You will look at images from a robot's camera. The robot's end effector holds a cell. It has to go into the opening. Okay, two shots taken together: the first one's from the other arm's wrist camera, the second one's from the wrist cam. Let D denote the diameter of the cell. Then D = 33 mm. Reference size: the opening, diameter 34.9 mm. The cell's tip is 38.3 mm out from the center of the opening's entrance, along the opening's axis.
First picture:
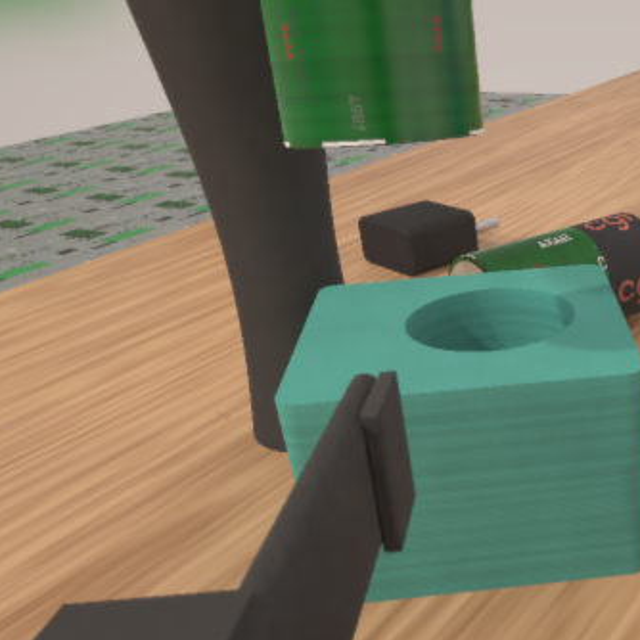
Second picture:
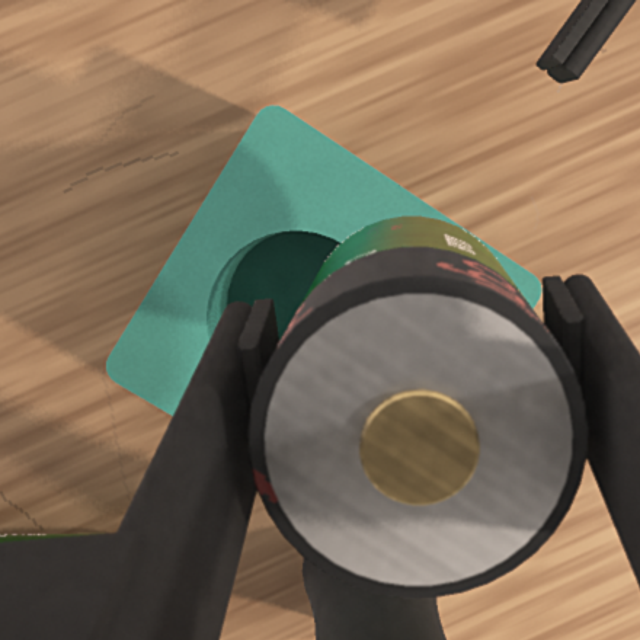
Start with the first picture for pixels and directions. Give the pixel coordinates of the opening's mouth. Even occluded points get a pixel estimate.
(490, 317)

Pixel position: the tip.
(386, 140)

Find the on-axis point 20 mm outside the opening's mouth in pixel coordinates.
(480, 220)

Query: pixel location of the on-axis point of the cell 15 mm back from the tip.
(373, 42)

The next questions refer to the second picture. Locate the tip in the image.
(412, 321)

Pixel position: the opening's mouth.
(297, 320)

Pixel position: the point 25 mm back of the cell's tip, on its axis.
(414, 358)

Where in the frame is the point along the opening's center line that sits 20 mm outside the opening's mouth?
(293, 331)

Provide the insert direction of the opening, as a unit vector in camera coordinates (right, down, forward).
[-0.12, -0.17, 0.98]

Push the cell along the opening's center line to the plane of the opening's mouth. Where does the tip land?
(395, 302)

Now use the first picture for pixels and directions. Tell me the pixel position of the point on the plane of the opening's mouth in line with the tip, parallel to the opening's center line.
(417, 349)

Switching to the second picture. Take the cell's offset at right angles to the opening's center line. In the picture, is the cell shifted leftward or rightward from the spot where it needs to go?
It's shifted rightward.

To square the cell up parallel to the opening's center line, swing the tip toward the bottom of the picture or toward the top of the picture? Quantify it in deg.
5.8° down

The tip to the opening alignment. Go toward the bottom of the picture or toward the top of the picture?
Down

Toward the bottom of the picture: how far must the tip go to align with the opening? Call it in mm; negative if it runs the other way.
3.4

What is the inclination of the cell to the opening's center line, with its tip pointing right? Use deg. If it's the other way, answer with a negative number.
4.2

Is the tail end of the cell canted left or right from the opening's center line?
Left

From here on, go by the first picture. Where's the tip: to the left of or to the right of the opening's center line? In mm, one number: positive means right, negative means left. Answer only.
-14.9
